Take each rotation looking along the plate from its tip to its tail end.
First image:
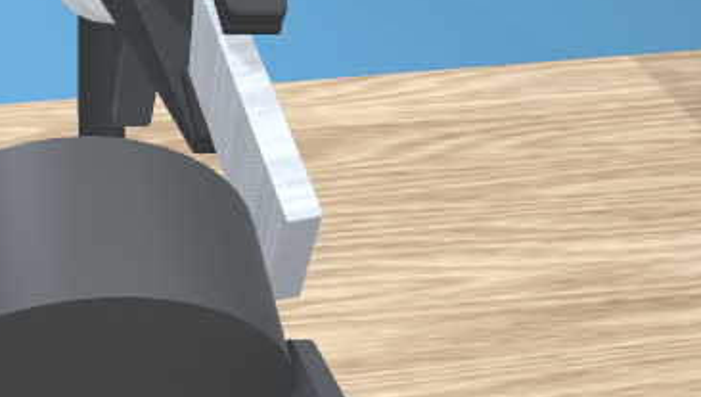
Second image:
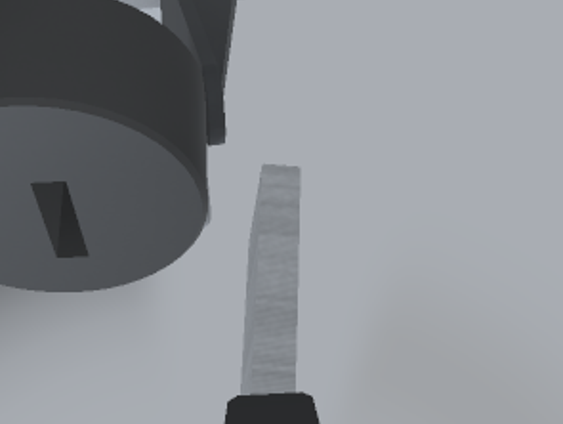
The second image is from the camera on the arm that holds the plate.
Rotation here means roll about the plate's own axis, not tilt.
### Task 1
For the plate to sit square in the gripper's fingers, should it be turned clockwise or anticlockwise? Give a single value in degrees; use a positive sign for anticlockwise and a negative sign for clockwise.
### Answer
-7
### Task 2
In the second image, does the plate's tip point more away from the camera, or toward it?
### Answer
Away
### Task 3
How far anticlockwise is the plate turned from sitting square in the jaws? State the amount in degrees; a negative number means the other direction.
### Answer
+7
